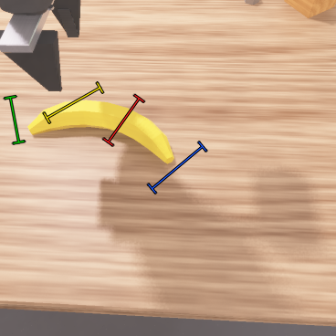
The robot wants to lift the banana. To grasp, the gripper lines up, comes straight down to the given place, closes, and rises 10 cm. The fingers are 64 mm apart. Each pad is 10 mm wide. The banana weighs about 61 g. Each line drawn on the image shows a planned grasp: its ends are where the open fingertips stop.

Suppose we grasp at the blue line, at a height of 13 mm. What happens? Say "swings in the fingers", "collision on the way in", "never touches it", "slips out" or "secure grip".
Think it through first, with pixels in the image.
Open fingertips: (152, 188) and (202, 146)
Way in: clear.
Between the pads: nothing. They close 18 mm to the side of it.
Answer: never touches it
